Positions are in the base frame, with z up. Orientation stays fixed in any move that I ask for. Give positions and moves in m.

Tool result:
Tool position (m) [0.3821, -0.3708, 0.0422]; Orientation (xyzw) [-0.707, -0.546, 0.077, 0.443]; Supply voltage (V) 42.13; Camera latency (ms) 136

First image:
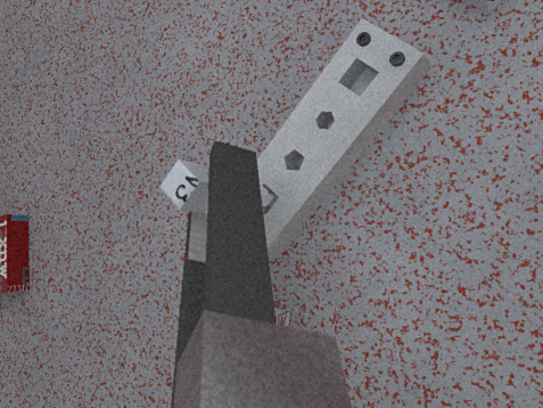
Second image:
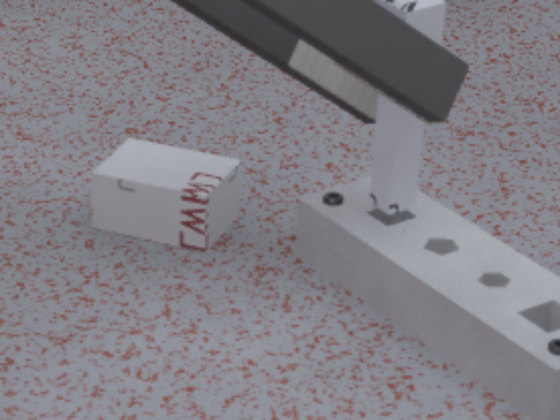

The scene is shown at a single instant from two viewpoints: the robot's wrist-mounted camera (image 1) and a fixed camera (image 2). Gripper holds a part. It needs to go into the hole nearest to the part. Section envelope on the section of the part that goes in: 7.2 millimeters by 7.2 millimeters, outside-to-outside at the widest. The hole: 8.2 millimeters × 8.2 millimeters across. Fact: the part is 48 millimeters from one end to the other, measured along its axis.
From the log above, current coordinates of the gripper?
[0.3821, -0.3708, 0.0422]
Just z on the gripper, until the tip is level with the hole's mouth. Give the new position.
[0.3821, -0.3708, 0.0399]
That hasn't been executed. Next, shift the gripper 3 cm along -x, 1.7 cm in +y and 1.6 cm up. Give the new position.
[0.3521, -0.3538, 0.0582]
